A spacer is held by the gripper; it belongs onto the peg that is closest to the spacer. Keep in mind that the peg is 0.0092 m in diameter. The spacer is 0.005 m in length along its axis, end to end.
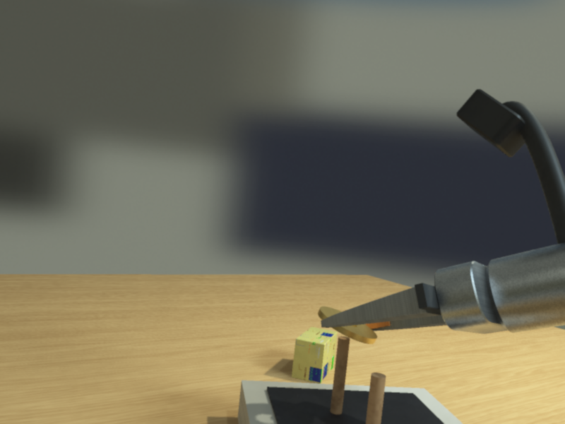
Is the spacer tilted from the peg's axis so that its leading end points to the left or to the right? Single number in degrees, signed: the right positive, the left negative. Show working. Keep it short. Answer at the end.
Leading end at [345, 327]
10 mm back along its center line: [351, 316]
If it were straight, that would be at [347, 314]
The difference has a component of 4.3 px to the right
At about 1.3 px/mm, that's 4.3 / 1.3 = 3.3 mm
Its upper end leans asin(3.3 / 10) = 19° that way, so its leading end points to the left
So: -19

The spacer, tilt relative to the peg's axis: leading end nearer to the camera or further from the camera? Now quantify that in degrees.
0°
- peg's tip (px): [344, 337]
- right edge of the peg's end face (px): [349, 338]
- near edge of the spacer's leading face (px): [344, 335]
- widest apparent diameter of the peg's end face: 12 px
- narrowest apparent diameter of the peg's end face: 3 px
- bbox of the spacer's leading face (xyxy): [317, 311, 374, 344]
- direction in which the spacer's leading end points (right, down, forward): [-0.42, 0.90, 0.08]
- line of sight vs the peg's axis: 75°
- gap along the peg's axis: 8.2 mm
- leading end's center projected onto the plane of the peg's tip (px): [344, 337]
